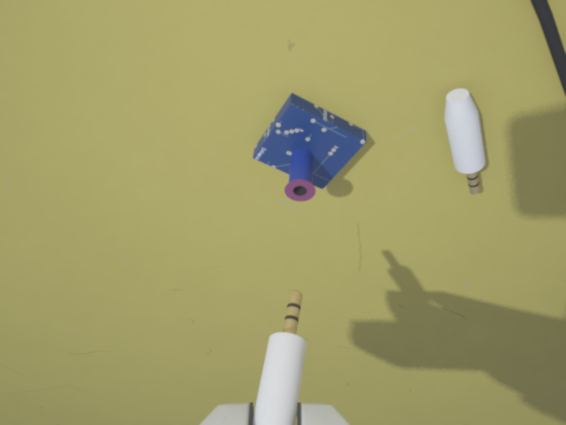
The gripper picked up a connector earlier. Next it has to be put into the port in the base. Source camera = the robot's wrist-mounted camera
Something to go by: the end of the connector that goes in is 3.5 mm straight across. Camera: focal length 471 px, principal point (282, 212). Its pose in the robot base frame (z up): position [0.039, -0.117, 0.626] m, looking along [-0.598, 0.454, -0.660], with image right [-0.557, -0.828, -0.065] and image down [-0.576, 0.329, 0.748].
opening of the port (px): (300, 190)
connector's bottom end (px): (296, 292)
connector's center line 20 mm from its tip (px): (283, 365)
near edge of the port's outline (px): (300, 185)
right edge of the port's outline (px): (307, 191)
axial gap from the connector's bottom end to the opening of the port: 32 mm
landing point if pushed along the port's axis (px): (301, 203)
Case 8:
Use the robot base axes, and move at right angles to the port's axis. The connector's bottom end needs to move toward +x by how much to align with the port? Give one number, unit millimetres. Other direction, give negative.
+5
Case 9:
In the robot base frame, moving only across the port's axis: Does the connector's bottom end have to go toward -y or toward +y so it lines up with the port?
-y
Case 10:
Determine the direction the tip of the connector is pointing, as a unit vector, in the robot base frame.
[-0.05, -0.09, -0.99]
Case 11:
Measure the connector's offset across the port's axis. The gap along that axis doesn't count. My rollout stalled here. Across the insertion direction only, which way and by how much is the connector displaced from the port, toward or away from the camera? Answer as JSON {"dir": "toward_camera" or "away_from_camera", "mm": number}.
{"dir": "away_from_camera", "mm": 6}
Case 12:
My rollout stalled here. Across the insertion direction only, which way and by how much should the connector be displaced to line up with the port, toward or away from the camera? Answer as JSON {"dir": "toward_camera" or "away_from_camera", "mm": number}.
{"dir": "toward_camera", "mm": 6}
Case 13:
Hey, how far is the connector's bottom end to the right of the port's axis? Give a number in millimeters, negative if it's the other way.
+1
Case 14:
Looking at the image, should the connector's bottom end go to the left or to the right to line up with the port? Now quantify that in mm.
1 mm left
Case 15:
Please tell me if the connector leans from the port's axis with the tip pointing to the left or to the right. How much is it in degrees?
6° right
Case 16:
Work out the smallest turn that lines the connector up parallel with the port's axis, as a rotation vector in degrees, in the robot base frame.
[5, -3, 0]
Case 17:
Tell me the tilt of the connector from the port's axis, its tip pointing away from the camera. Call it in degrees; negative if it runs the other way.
-1
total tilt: 6°
